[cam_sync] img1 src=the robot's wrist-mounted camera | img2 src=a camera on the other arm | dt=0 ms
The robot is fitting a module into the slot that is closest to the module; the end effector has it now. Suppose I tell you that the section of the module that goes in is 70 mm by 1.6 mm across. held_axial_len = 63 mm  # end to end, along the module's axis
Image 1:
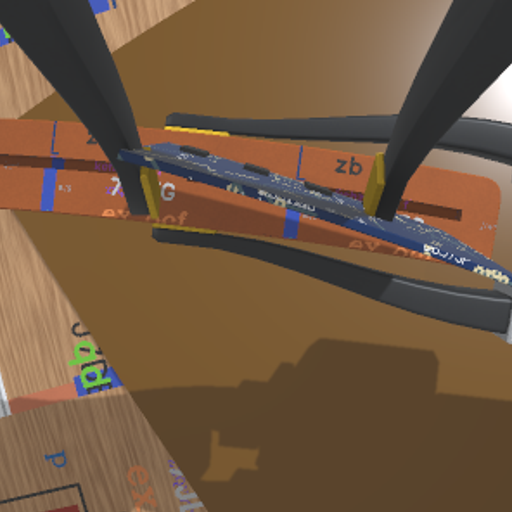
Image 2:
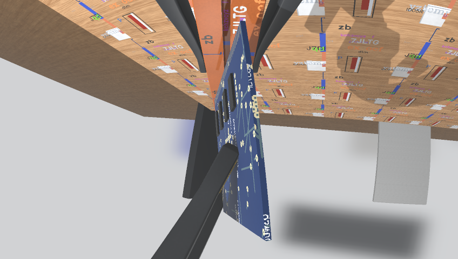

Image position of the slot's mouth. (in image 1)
[326, 193]
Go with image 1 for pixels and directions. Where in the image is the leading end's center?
[307, 187]
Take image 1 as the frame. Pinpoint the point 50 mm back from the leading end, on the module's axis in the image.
[323, 208]
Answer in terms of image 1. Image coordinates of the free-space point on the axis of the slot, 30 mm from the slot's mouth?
[334, 192]
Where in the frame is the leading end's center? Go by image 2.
[225, 71]
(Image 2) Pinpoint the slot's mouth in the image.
[226, 45]
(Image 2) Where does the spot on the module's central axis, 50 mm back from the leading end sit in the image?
[235, 188]
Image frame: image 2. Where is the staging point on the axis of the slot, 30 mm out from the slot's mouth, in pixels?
[226, 111]
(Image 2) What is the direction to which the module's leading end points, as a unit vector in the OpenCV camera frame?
[-0.09, -0.97, 0.23]
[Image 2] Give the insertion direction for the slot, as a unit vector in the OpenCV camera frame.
[0.00, -0.98, 0.19]
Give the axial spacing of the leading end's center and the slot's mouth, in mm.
10.4 mm
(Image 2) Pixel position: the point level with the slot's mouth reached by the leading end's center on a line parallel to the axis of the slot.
[225, 51]
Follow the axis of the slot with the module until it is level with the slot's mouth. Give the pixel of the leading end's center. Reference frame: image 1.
[306, 187]
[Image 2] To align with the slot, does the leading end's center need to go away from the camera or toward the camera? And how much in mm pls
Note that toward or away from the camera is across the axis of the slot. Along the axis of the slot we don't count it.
toward, 5.3 mm
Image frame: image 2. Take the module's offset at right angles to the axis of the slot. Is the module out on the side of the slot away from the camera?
Yes
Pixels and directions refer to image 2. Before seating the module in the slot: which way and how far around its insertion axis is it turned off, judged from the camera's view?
clockwise 10°
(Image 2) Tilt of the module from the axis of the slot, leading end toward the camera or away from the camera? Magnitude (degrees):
away, 2°
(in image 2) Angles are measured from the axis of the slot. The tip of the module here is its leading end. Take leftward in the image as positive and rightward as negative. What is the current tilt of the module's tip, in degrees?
5°
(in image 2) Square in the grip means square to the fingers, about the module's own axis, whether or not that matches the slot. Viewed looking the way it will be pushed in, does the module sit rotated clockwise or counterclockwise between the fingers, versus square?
clockwise
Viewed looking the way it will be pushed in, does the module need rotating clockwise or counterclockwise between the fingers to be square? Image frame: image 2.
counterclockwise
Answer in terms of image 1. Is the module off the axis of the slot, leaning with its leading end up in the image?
yes
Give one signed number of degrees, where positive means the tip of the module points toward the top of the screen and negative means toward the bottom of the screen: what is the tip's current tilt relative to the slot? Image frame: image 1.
5
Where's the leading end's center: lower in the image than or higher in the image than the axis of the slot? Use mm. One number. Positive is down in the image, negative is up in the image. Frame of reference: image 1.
-1.4
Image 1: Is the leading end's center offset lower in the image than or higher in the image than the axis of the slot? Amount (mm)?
higher, 1.4 mm
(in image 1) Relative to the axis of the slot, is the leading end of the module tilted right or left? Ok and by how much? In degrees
left, 1°
